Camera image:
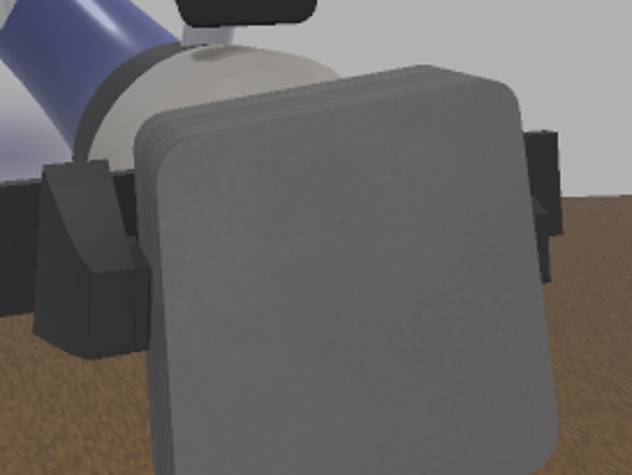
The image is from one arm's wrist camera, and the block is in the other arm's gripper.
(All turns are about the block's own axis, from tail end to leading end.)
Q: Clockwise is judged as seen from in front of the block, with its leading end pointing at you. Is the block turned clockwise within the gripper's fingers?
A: No

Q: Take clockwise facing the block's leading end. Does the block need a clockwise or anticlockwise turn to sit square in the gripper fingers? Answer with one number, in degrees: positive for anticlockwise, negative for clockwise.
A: -6.1

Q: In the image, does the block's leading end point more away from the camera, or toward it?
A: Toward
